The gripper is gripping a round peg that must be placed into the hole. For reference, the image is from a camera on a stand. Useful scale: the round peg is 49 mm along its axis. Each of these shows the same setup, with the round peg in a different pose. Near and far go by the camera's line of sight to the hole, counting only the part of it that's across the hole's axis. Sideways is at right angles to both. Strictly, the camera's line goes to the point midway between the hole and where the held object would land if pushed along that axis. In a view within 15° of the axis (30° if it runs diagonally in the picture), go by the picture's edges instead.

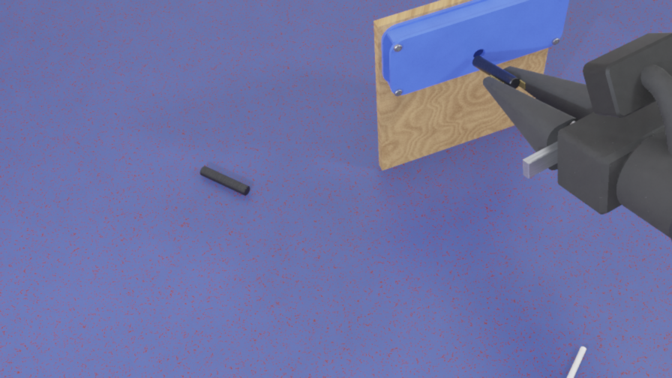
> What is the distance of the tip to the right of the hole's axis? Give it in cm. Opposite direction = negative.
-0.43
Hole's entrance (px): (479, 54)
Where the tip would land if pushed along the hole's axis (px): (473, 56)

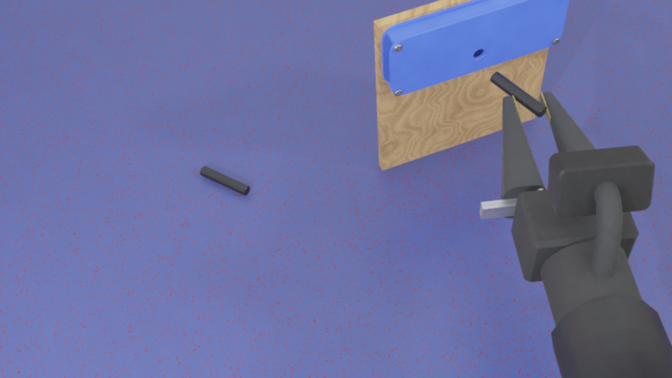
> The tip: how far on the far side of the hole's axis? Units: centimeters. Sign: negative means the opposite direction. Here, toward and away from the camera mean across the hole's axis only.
+0.19
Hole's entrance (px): (479, 54)
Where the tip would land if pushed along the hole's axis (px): (479, 56)

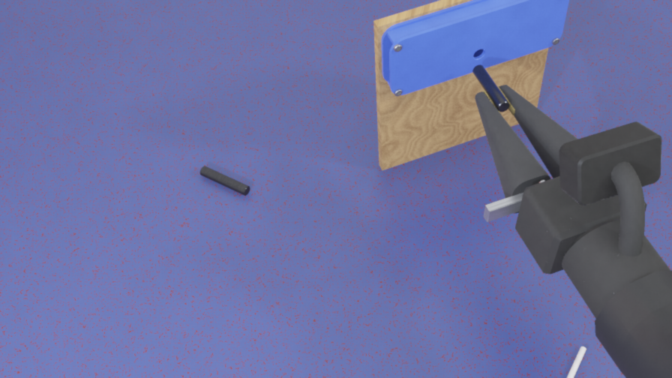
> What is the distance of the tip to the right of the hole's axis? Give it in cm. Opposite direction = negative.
-0.72
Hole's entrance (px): (479, 54)
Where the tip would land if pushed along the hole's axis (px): (470, 58)

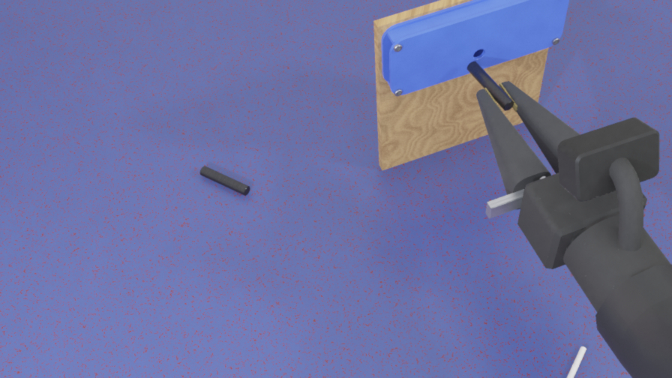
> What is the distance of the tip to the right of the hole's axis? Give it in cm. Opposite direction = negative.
-0.95
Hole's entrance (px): (479, 54)
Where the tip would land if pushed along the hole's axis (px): (466, 58)

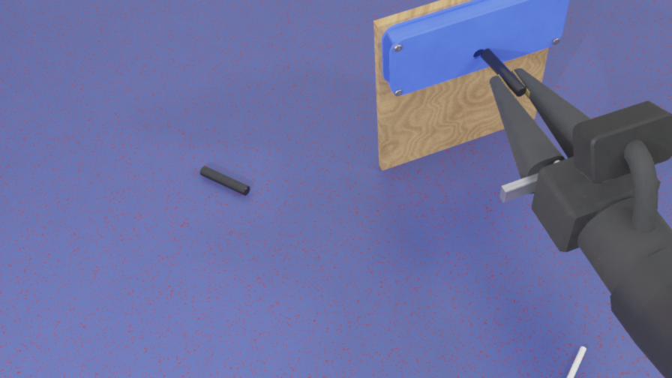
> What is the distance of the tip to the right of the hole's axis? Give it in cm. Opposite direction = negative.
+0.42
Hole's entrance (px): (479, 54)
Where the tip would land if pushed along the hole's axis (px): (484, 52)
